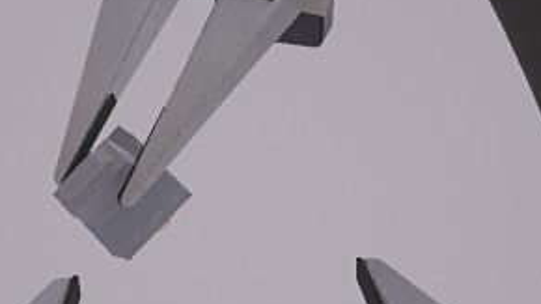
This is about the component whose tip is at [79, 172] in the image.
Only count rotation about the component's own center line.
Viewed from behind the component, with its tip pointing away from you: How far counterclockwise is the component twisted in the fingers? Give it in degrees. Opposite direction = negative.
+28
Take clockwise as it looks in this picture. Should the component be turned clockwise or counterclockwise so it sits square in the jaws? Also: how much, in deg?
Counterclockwise, 28°
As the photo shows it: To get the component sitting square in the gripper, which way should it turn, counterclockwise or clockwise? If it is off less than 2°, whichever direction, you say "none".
Counterclockwise
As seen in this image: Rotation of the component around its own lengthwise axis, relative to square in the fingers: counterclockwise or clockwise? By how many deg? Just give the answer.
Clockwise, 28°
